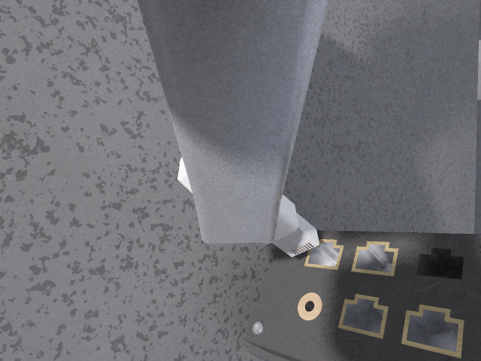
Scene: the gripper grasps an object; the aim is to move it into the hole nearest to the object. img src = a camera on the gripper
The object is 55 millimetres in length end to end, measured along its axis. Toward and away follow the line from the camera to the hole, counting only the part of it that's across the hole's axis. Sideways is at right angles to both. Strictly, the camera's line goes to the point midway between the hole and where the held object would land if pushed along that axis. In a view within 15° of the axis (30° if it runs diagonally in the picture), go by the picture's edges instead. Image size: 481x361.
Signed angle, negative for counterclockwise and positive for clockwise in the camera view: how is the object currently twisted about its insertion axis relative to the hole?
-27°

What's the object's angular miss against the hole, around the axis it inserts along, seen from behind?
27 degrees counterclockwise

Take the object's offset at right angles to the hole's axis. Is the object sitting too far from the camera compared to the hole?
Yes

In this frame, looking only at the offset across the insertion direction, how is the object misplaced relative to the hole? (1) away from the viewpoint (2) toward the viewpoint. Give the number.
1

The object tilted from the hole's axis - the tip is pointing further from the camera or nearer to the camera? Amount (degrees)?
Further, 1 degree

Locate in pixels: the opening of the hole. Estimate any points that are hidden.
[323, 256]

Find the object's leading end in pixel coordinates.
[304, 243]

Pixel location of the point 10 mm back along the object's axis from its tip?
[288, 231]

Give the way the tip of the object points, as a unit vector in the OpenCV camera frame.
[0.65, 0.53, 0.55]

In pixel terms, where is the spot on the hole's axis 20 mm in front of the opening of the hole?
[294, 230]

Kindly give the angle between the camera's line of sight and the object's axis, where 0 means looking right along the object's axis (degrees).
42 degrees

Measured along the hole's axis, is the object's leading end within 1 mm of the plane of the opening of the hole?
No

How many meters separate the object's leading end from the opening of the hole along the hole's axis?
0.011 m

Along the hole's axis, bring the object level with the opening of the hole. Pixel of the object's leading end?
[319, 257]

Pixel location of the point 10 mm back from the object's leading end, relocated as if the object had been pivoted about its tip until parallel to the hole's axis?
[288, 230]
